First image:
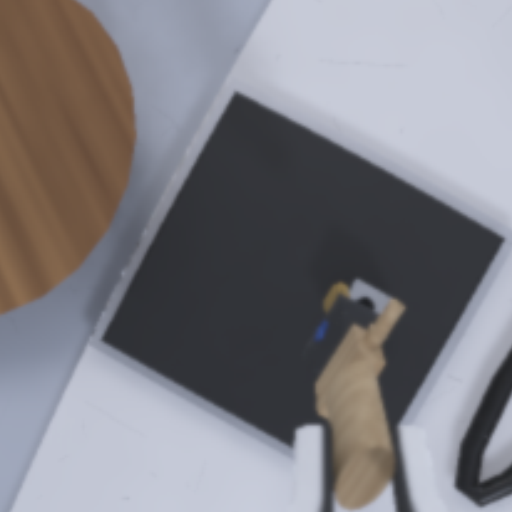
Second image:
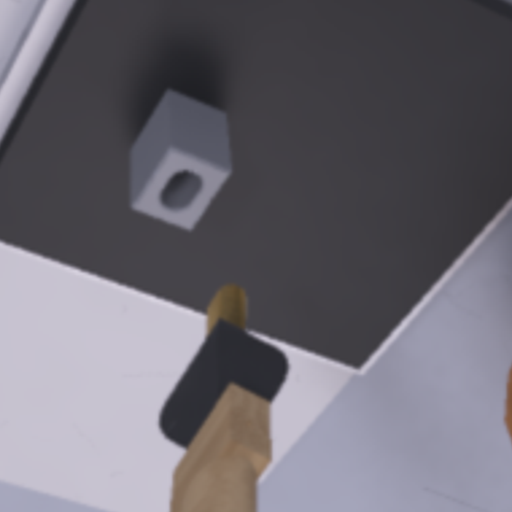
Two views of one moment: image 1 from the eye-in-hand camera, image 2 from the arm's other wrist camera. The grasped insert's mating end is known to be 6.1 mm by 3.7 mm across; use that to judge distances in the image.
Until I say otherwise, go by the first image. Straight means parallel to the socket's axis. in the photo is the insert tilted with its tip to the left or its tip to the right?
left
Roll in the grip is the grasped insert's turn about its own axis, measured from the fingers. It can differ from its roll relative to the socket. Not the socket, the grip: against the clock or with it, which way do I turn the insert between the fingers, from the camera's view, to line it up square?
against
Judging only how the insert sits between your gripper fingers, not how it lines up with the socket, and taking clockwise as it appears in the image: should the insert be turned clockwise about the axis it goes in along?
No
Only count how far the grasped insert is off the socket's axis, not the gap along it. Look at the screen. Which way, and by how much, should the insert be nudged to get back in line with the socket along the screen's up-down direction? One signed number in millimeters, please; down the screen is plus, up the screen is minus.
+4 mm
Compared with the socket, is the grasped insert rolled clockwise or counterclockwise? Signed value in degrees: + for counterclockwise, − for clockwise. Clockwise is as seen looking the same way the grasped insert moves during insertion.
-1
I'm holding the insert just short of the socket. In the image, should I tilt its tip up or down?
Down
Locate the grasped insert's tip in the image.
[336, 296]
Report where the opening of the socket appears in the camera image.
[361, 312]
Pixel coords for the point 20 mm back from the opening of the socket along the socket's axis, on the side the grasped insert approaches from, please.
[362, 317]
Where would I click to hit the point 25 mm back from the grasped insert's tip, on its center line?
[344, 346]
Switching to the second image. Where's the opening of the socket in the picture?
[181, 191]
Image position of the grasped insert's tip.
[226, 304]
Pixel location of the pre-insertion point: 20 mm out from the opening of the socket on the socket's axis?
[186, 293]
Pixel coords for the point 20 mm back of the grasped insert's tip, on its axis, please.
[223, 383]
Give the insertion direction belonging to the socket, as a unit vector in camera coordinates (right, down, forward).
[-0.03, -0.65, 0.76]
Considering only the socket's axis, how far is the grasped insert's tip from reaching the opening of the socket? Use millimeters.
18 mm
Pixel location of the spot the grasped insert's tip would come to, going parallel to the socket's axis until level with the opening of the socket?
[218, 212]
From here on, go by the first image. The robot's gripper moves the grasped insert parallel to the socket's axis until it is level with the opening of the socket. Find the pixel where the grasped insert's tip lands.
[338, 294]
